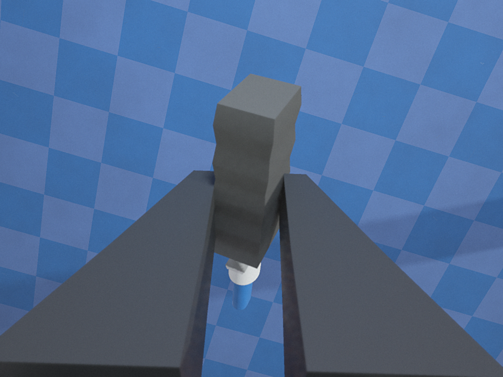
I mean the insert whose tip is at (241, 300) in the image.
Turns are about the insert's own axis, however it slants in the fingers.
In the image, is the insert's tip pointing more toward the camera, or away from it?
Away
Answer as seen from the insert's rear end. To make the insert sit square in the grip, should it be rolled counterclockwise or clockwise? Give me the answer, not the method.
Counterclockwise
